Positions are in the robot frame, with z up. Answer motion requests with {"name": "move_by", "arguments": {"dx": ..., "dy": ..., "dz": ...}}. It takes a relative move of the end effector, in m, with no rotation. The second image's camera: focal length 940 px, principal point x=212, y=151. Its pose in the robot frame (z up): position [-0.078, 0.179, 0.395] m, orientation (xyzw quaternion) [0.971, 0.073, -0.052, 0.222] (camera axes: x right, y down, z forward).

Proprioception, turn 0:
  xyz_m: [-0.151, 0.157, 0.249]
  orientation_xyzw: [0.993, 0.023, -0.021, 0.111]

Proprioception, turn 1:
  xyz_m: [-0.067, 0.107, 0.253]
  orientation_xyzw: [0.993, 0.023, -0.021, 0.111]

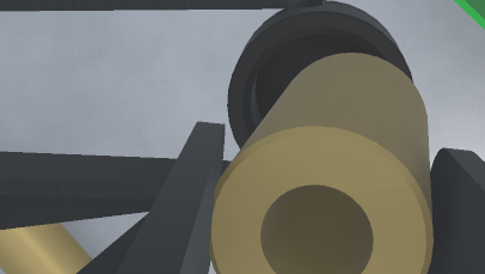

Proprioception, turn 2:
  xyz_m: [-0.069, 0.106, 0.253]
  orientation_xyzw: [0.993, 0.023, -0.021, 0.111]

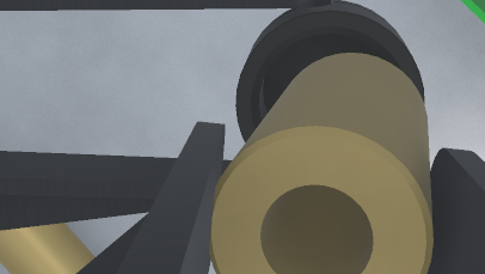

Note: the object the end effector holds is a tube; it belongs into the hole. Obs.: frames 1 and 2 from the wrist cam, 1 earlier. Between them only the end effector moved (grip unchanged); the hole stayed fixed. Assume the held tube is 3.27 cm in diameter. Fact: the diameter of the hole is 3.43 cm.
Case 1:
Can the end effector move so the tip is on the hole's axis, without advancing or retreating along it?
{"name": "move_by", "arguments": {"dx": -0.004, "dy": -0.001, "dz": 0.000}}
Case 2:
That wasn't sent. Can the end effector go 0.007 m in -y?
{"name": "move_by", "arguments": {"dx": 0.000, "dy": -0.007, "dz": 0.000}}
